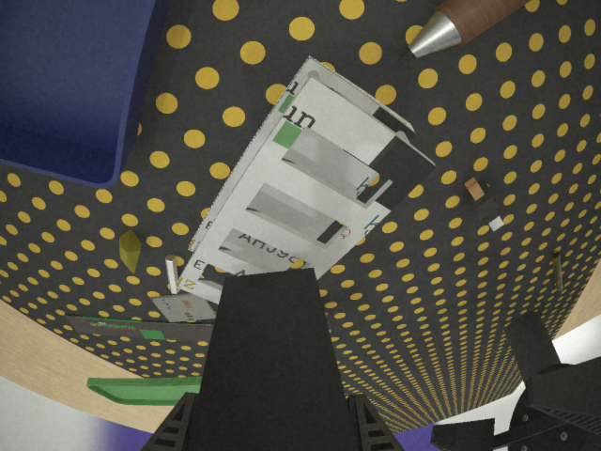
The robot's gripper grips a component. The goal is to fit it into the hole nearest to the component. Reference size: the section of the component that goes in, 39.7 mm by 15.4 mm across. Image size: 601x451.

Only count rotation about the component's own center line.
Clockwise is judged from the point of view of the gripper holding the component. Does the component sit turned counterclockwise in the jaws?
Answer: Yes

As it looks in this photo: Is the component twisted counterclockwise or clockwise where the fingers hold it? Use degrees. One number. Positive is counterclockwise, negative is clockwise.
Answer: 5
